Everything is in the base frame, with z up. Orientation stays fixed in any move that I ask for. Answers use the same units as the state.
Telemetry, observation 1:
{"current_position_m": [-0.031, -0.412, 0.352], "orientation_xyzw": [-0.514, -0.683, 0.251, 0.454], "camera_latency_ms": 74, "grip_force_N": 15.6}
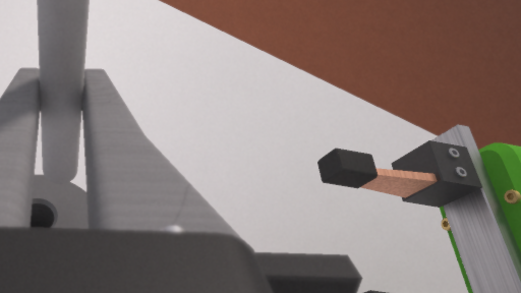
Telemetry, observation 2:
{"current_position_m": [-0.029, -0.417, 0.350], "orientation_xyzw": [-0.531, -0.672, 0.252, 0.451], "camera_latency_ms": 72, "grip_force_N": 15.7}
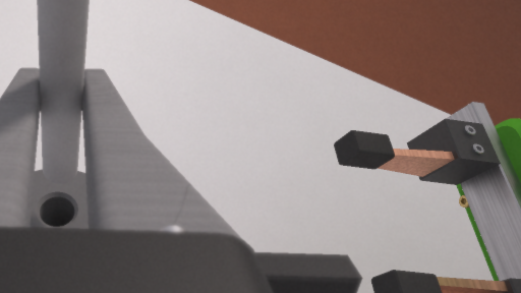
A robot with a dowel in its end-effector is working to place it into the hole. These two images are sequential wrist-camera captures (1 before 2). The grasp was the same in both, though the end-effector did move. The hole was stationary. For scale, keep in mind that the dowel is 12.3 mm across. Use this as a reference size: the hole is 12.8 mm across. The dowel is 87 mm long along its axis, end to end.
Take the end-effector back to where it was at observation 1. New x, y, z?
[-0.031, -0.412, 0.352]
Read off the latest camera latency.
72 ms
